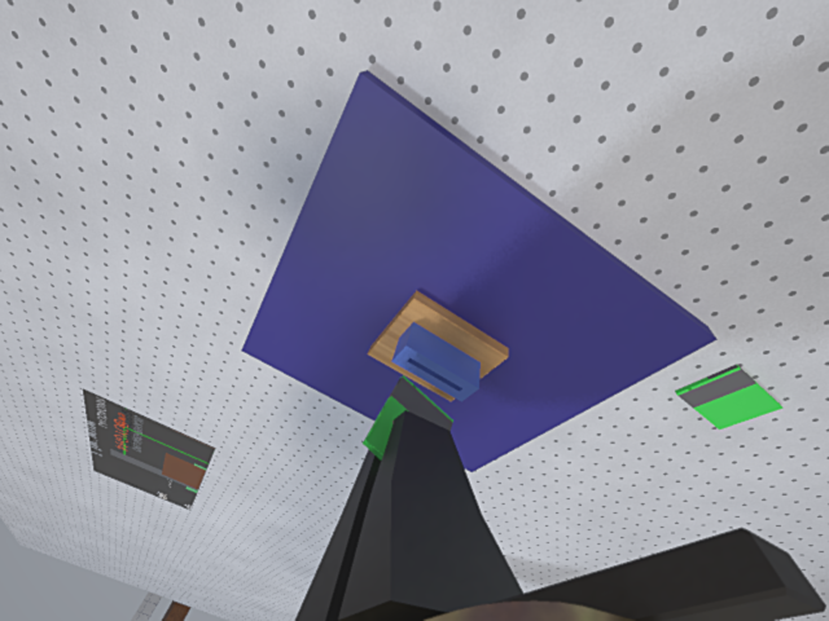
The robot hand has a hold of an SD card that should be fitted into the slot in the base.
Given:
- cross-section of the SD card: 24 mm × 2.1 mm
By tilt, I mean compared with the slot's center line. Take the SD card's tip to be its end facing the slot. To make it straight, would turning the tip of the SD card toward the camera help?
Yes

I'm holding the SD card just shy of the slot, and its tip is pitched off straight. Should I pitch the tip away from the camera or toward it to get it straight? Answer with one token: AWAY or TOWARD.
TOWARD

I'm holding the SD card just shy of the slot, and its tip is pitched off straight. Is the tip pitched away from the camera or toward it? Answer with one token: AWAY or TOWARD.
AWAY

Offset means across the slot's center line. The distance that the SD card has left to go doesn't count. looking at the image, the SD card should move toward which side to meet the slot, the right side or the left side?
the right side

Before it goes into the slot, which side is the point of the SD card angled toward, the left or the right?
It's angled toward the right.

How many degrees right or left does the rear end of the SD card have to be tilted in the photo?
8° right.

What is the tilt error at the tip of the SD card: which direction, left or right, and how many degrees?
Right, 8°

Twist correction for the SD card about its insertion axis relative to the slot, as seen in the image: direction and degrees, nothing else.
counterclockwise 5°

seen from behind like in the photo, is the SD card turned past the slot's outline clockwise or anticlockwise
clockwise
